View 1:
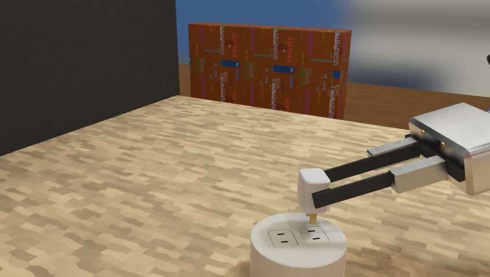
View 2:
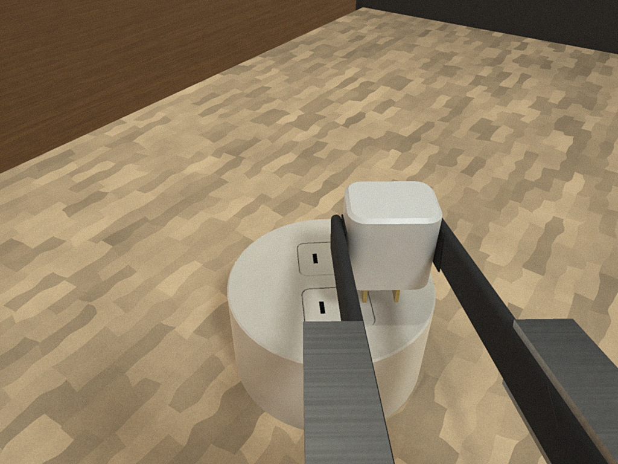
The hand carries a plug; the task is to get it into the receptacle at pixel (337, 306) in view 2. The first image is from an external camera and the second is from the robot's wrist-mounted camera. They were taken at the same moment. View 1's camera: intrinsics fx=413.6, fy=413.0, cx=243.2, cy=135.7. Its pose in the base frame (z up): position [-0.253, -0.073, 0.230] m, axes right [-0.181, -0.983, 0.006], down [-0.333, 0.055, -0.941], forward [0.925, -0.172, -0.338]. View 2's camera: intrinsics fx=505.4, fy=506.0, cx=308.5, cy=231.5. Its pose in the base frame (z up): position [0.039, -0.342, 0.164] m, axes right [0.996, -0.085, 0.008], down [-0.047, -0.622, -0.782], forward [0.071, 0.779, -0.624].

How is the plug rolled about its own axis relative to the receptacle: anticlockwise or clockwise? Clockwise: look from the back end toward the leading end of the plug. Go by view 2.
clockwise
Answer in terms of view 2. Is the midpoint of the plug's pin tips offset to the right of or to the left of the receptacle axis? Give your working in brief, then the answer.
Leading end at (379, 297), receptacle at (337, 306)
Gap along the axis ≈ 6.6 mm
Pushed straight in, it lands at (377, 308)
Its miss has a component of 40.2 px to the right
Scale that way ≈ 2.45 px/mm
Offset = 40.2 / 2.45 = 16.4 mm
=> right
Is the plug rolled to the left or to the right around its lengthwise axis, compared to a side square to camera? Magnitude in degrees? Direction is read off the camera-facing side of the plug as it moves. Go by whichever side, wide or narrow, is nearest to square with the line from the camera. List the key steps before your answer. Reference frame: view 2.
Across its leading end, its midline runs from (361, 297) to (396, 297)
Square to the camera, that would run from (361, 294) to (397, 300)
So it's rolled about 13° to the right
=> 13° right
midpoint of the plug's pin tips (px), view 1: (310, 219)
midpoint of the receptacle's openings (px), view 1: (313, 234)
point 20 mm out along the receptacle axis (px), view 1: (315, 216)
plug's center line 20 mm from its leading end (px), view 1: (312, 201)
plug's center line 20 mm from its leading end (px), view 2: (384, 260)
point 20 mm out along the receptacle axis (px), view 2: (339, 270)
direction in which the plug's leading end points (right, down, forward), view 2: [-0.01, 0.78, 0.62]
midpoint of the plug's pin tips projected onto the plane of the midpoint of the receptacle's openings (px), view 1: (310, 225)
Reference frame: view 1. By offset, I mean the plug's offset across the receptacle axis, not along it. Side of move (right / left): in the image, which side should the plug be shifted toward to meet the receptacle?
Right
